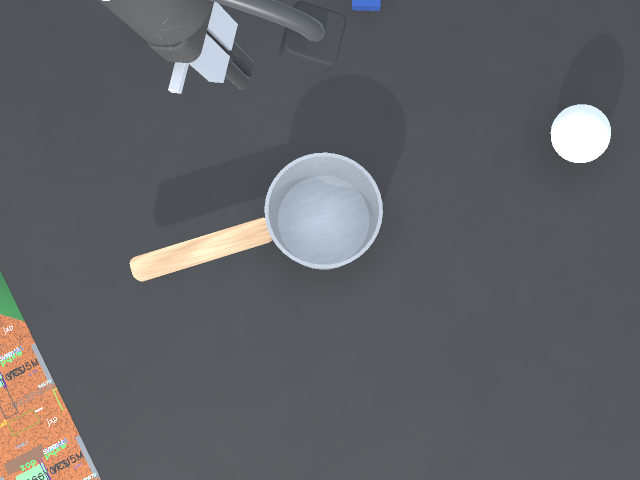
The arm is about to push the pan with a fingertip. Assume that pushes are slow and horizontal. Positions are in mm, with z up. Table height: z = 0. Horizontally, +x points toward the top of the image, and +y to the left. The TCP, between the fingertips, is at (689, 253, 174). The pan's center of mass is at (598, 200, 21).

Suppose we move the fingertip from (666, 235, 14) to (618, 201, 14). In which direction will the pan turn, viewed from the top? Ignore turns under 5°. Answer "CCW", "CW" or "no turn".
CW
